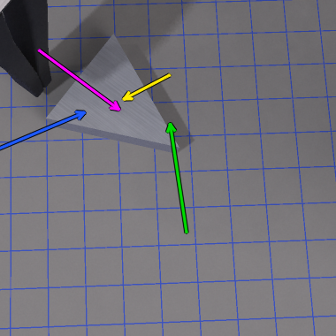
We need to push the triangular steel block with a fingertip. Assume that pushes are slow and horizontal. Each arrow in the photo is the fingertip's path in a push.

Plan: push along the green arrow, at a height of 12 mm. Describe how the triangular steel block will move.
It slides, and turns counterclockwise by about 25° (seen from above).
